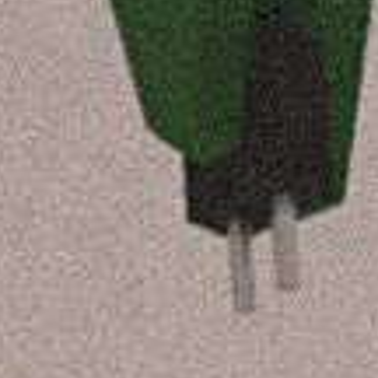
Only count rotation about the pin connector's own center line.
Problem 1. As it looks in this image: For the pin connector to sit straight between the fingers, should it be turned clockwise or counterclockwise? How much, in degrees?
clockwise, 9°
